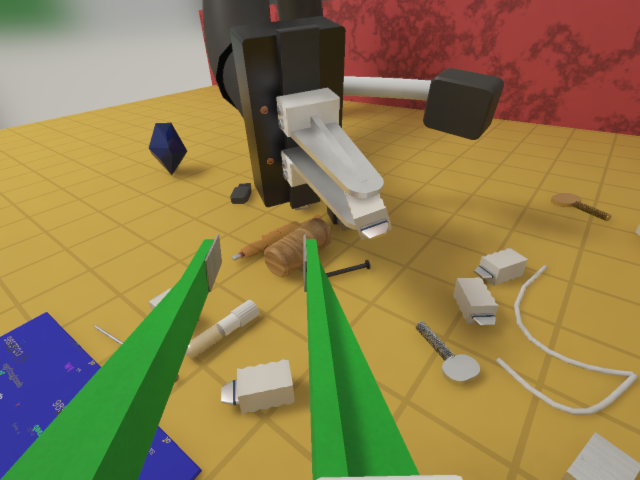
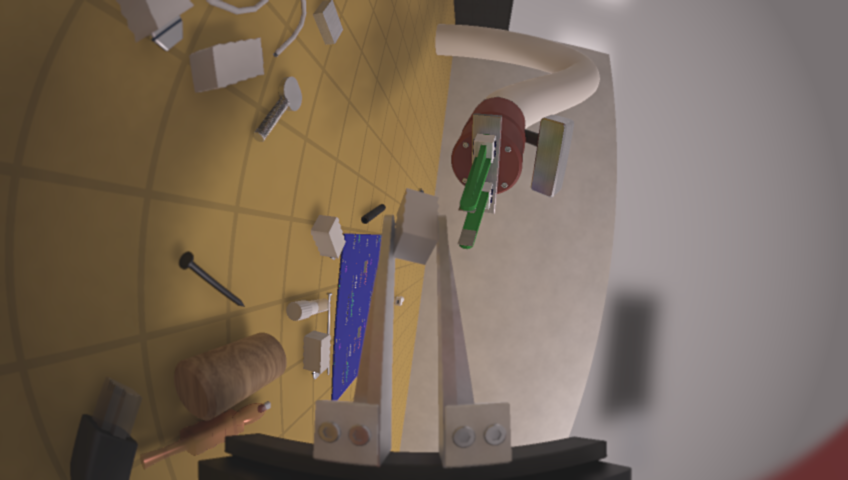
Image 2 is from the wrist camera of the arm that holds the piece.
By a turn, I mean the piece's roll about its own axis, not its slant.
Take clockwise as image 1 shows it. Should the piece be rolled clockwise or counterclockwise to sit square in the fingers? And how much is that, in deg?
clockwise, 19 degrees
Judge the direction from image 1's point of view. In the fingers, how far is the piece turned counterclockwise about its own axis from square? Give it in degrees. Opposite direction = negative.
19
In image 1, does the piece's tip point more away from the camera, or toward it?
toward
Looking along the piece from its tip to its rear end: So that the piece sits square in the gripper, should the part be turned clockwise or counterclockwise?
clockwise
